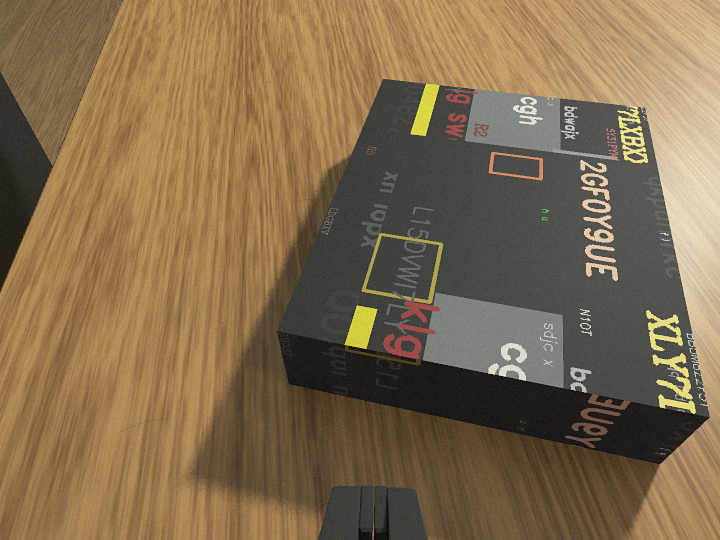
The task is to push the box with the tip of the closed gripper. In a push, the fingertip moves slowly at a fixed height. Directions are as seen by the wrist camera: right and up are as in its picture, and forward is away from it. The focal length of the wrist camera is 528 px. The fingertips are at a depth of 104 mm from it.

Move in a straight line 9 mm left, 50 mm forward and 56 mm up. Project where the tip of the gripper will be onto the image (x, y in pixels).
(338, 231)

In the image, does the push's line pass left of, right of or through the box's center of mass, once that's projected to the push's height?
Left of it

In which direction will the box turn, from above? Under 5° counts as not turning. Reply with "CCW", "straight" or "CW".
CW
